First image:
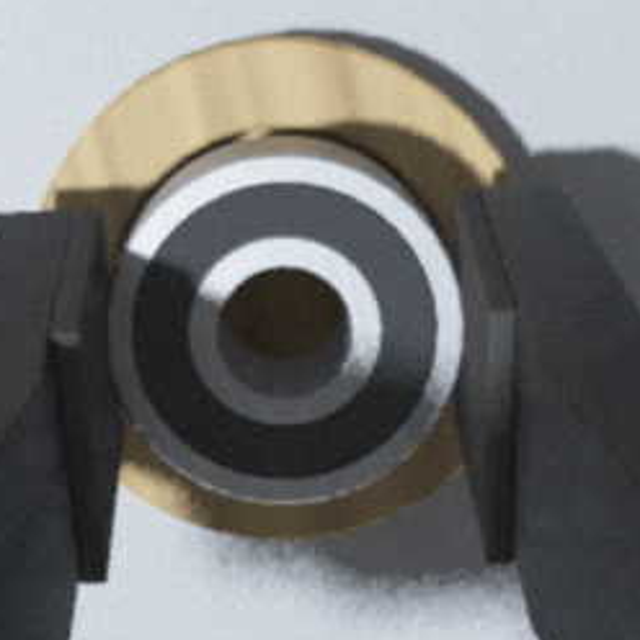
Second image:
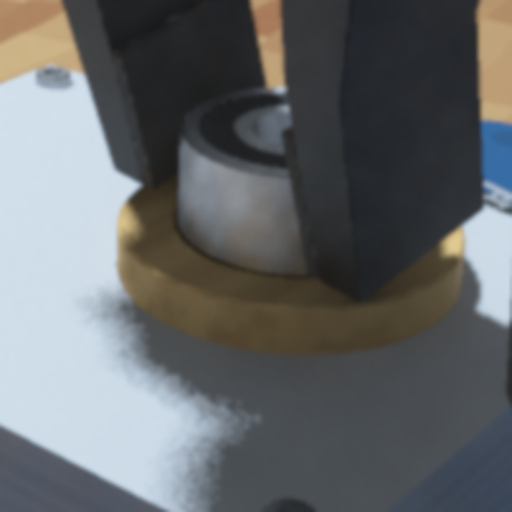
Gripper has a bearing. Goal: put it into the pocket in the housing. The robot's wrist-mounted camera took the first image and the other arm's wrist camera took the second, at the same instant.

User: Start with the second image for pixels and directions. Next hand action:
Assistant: It's lined up and straight, so guide it straight in.
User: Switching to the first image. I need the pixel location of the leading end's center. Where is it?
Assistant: [282, 298]
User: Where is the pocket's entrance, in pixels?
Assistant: [282, 296]
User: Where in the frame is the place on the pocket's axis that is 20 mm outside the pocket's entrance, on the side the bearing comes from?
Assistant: [285, 353]
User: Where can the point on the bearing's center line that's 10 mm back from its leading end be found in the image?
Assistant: [284, 325]
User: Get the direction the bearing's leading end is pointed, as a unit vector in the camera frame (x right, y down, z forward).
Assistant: [-0.01, -0.16, 0.99]
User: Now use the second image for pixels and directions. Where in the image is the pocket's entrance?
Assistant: [289, 222]
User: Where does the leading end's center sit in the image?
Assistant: [289, 221]
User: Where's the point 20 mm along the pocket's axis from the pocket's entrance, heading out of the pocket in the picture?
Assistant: [299, 71]
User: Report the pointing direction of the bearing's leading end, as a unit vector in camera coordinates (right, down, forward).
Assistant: [-0.01, 0.90, 0.44]
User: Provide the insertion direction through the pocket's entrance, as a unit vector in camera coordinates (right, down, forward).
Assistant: [-0.01, 0.90, 0.44]
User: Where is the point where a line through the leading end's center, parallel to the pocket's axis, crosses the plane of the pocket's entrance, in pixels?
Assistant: [289, 222]
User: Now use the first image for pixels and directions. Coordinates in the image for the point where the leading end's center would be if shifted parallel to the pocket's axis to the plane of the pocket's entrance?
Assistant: [282, 298]
